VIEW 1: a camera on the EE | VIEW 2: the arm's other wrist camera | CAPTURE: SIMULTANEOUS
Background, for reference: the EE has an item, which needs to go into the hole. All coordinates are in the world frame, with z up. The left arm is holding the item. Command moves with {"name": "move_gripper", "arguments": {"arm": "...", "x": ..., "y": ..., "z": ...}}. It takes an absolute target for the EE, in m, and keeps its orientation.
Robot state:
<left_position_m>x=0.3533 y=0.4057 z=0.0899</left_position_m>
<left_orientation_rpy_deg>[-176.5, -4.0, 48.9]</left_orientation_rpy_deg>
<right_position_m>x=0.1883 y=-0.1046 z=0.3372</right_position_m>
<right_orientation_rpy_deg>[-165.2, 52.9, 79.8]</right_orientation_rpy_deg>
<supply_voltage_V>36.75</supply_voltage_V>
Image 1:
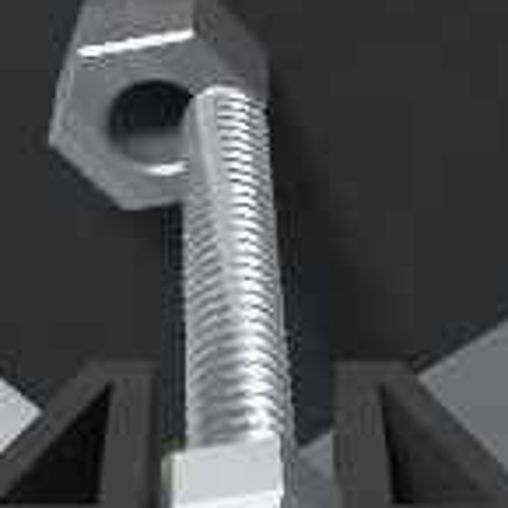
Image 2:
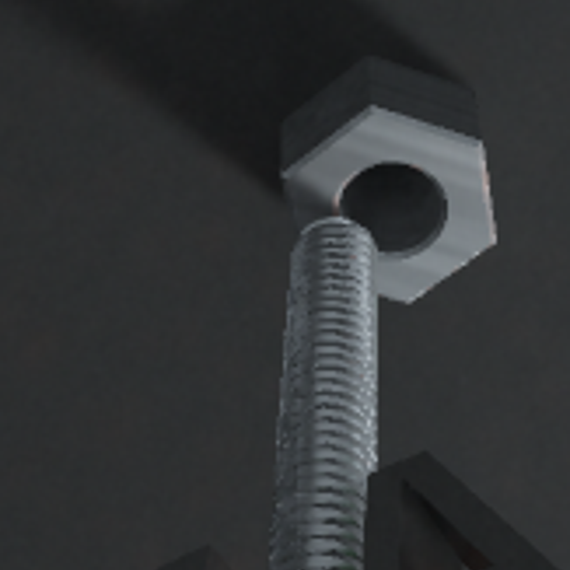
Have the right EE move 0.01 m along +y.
{"name": "move_gripper", "arguments": {"arm": "right", "x": 0.1883, "y": -0.0946, "z": 0.3372}}
